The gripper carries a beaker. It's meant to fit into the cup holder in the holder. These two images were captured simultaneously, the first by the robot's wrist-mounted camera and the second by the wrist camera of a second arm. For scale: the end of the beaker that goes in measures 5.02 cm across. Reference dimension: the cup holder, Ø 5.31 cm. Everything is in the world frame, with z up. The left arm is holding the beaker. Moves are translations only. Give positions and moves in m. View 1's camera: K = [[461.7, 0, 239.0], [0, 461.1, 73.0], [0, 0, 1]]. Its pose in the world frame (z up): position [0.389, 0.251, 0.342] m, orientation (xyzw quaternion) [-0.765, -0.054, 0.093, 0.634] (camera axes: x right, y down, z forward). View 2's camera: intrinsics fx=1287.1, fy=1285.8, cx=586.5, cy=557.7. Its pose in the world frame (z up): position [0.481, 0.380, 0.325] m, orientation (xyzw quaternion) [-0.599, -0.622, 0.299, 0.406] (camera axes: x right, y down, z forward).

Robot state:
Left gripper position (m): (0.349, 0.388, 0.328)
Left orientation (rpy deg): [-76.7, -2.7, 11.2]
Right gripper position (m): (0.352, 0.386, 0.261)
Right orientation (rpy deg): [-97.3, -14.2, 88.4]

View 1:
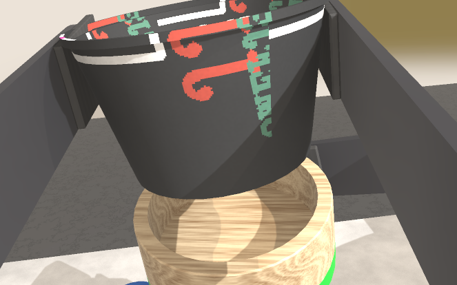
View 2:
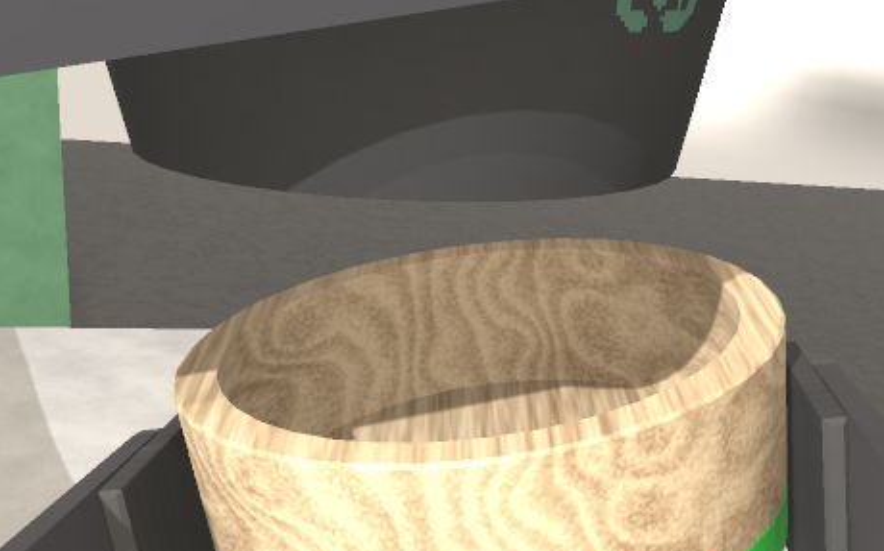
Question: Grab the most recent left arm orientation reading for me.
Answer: [-76.7, -2.7, 11.2]
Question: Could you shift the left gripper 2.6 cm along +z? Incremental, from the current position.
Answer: (0.000, 0.000, 0.026)
